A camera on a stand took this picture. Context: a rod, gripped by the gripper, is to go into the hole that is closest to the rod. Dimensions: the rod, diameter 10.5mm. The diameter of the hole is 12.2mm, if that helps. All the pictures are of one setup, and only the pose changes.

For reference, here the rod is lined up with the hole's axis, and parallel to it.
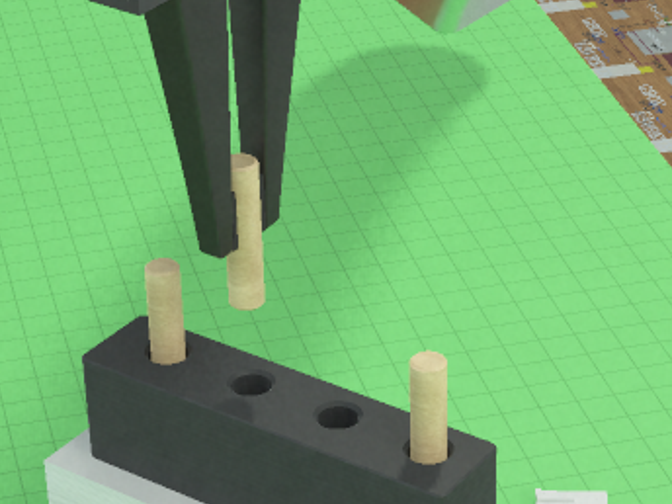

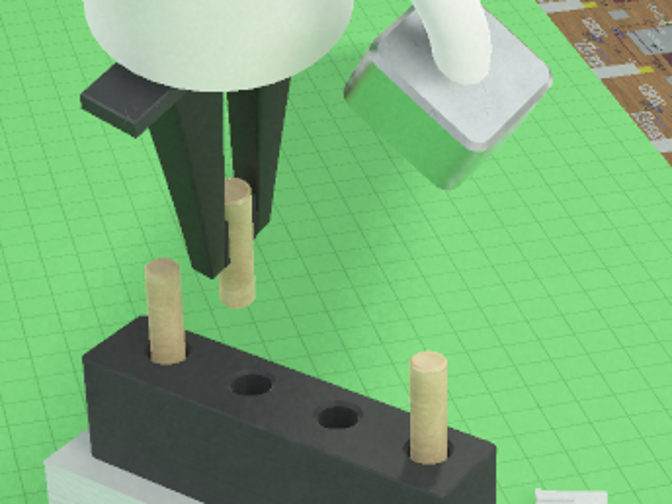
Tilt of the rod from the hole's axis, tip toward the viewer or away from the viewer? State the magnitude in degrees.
19.0 degrees away

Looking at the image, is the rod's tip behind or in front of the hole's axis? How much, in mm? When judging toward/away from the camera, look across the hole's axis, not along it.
8.5 mm behind

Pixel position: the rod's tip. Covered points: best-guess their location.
(237, 296)

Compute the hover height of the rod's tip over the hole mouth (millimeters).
24.7

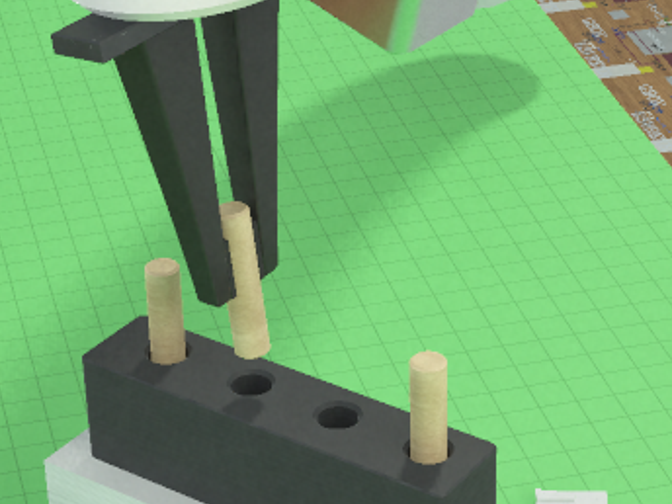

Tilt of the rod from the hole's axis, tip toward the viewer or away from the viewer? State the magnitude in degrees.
3.7 degrees toward

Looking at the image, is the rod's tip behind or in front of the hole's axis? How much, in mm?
5.8 mm in front

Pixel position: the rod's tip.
(253, 351)

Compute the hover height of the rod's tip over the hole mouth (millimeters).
14.5

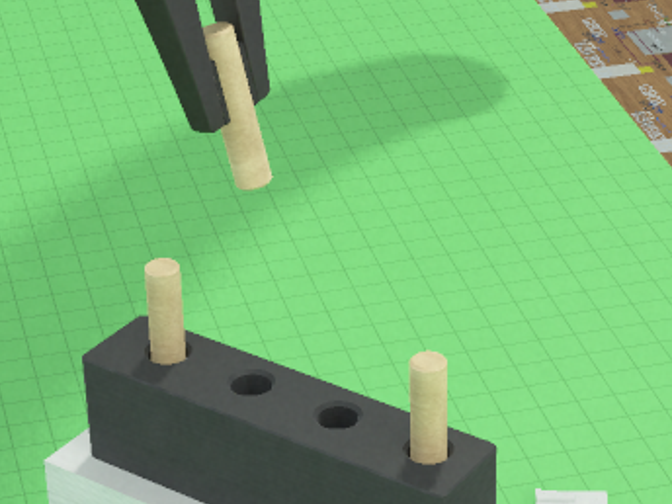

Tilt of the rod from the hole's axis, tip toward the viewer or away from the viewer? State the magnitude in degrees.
6.5 degrees toward

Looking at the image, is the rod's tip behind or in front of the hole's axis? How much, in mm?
3.3 mm in front

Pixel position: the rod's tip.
(254, 183)

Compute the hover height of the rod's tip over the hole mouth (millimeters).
68.5

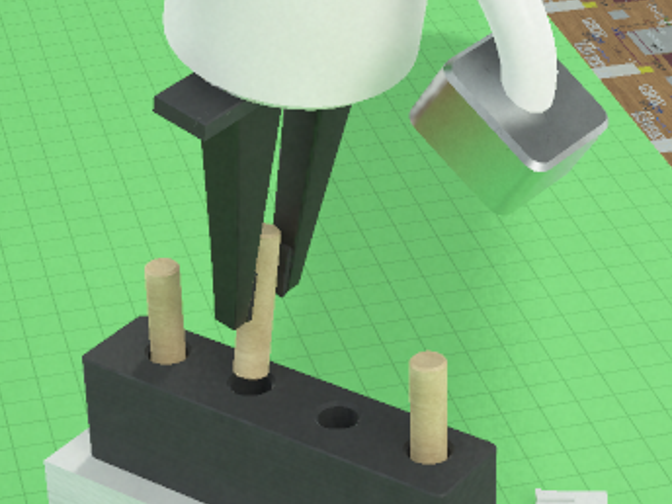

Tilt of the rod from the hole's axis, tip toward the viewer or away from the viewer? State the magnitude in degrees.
7.4 degrees toward

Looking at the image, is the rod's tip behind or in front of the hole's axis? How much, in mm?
3.4 mm behind

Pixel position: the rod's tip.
(250, 373)

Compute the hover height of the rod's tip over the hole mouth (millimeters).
0.9
